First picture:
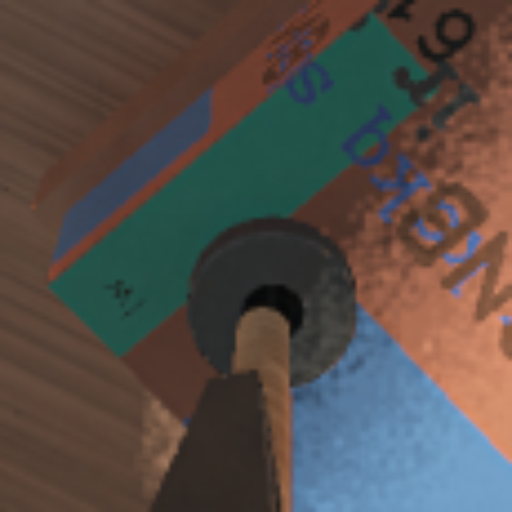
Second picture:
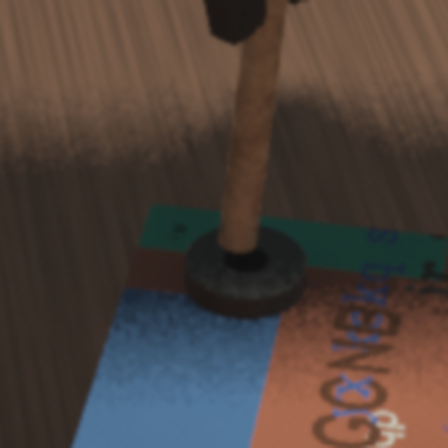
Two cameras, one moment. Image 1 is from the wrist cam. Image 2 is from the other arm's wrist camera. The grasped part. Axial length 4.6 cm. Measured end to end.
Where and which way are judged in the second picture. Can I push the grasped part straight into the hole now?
No. Swing the grasped part's tail end 5° left and 5° to the near side, pivoting on its tip. Move the grasped part 1.4 mm right. Then slide it straight in.
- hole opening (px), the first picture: (272, 313)
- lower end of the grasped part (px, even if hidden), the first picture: (263, 332)
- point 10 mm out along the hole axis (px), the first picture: (273, 359)
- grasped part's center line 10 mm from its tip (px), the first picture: (261, 368)
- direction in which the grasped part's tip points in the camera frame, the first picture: [0.03, -0.08, 1.00]
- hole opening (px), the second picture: (246, 258)
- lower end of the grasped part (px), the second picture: (236, 244)
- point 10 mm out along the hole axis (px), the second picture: (248, 202)
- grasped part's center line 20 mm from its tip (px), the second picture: (252, 122)
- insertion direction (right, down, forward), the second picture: [-0.01, 0.68, 0.74]
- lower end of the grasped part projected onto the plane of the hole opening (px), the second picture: (236, 257)
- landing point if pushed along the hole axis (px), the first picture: (262, 322)
